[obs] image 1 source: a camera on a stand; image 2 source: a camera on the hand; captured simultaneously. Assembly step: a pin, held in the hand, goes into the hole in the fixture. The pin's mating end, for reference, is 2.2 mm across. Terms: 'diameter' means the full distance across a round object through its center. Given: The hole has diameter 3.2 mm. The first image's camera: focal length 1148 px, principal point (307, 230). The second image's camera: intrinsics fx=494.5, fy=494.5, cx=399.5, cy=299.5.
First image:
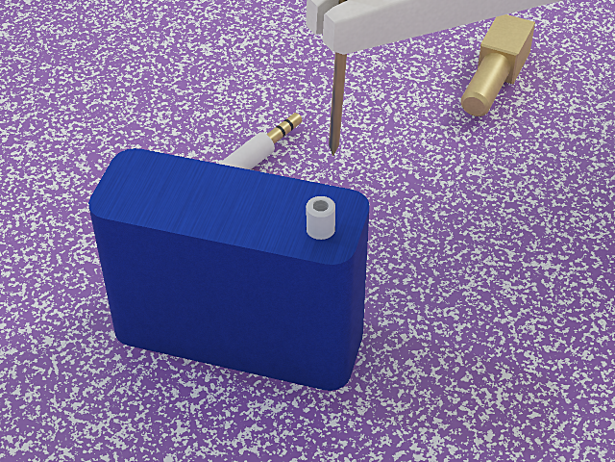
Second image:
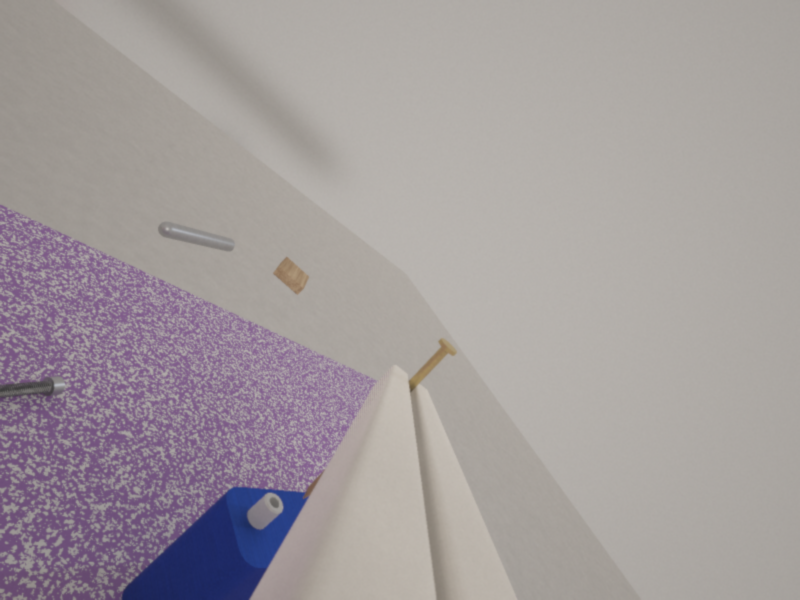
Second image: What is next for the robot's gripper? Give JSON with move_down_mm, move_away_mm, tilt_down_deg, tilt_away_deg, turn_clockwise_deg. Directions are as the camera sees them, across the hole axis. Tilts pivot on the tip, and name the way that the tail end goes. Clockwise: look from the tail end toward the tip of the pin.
{"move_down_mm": -4.0, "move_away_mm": 3.6, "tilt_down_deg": 4, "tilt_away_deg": 1, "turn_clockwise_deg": 0}
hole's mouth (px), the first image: (320, 205)
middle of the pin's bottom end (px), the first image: (333, 155)
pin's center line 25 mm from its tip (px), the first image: (340, 62)
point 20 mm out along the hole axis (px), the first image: (321, 132)
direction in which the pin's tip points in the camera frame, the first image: [-0.04, 0.64, 0.77]
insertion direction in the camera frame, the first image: [0.00, 0.68, 0.73]
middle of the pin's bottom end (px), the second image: (303, 498)
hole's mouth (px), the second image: (274, 502)
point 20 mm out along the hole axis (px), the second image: (327, 454)
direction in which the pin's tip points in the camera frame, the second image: [-0.66, 0.73, 0.20]
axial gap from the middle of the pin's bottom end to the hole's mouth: 9.4 mm
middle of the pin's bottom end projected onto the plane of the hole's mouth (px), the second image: (277, 521)
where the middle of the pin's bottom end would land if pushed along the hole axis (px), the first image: (332, 188)

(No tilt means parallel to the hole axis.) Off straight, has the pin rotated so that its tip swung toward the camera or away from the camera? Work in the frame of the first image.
Away from the camera

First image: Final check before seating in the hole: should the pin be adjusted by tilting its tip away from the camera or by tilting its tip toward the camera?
It should be adjusted by tilting its tip 3° toward the camera.
